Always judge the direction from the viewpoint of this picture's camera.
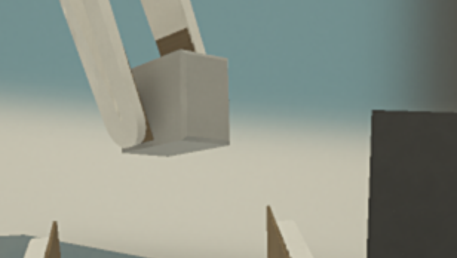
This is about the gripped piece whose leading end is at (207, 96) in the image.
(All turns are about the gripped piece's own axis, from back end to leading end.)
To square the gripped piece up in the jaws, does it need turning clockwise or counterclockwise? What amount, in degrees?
Counterclockwise, 23°
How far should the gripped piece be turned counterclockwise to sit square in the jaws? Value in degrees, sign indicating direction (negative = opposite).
23
